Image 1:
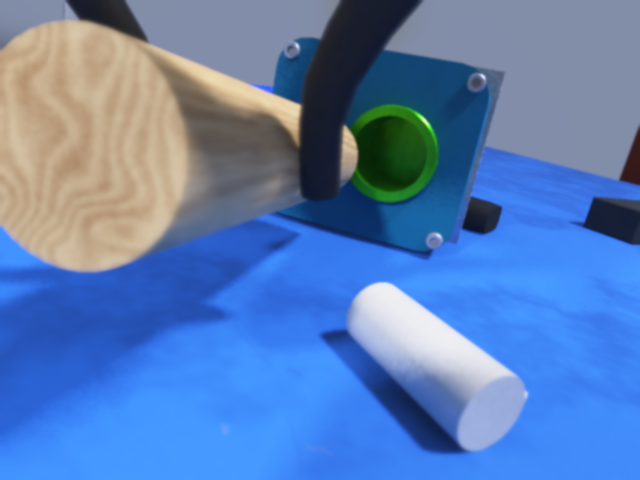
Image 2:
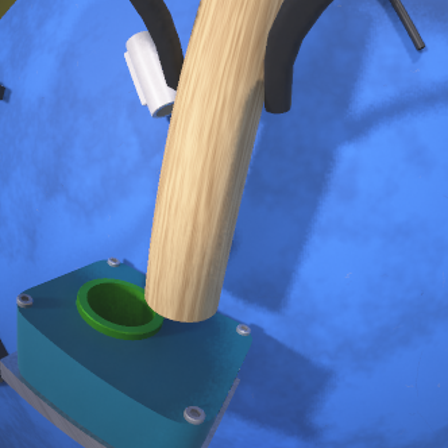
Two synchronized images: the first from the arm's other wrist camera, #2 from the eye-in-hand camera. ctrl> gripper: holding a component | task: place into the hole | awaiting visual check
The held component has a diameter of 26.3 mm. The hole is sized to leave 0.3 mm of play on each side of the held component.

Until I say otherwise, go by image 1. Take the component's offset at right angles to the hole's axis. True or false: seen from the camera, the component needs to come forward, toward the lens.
True
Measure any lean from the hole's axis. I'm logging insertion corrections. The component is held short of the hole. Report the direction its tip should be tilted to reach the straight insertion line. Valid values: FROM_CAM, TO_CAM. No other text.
TO_CAM
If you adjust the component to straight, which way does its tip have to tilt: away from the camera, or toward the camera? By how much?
Toward the camera, 8 degrees
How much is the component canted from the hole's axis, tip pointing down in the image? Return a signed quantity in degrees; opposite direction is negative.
2
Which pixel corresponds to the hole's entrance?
[388, 154]
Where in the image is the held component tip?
[319, 155]
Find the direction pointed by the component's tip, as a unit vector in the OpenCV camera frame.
[0.21, -0.16, 0.96]
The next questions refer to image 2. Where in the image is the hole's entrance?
[121, 303]
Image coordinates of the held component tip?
[181, 298]
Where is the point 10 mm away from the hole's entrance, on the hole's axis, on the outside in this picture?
[126, 282]
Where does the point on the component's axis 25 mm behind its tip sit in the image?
[191, 237]
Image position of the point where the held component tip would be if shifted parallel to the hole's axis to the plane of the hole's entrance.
[173, 326]
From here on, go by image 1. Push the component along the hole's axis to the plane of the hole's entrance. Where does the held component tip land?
[331, 153]
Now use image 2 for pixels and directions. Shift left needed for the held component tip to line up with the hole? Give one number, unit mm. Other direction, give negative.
21
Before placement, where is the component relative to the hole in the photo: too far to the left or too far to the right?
It's too far to the right.
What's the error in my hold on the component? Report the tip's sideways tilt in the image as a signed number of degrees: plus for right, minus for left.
7°
